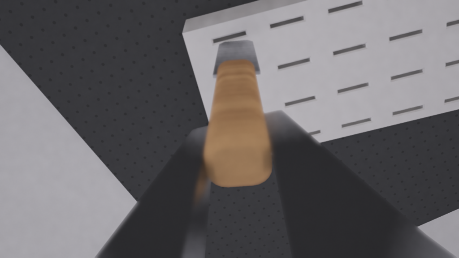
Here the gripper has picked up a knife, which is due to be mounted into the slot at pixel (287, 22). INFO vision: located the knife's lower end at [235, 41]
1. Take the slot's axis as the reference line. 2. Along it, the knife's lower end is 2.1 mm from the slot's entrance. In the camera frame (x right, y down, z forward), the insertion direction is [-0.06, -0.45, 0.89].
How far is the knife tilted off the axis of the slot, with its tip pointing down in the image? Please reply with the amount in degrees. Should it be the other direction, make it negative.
3

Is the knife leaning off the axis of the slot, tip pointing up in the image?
no

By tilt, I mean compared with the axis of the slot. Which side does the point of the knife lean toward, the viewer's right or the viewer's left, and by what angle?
The viewer's right, 4°

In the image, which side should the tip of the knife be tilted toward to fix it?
Left

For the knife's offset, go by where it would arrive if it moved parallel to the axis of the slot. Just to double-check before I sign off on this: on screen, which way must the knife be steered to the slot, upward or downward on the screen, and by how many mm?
Upward, 9.7 mm

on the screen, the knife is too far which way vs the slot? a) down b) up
a

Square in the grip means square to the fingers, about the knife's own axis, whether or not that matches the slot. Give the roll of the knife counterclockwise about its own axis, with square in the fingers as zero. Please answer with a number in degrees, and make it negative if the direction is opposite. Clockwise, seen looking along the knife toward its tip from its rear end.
-9

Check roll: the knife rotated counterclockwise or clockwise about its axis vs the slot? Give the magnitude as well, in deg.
9° clockwise

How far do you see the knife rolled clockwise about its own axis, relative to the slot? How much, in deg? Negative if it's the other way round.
9

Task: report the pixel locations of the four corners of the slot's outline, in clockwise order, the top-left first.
[269, 24], [303, 16], [304, 20], [270, 28]

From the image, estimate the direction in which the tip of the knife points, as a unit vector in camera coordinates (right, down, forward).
[0.01, -0.40, 0.91]

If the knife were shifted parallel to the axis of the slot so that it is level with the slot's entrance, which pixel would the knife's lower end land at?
[235, 40]

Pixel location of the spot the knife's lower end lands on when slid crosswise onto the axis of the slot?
[287, 23]
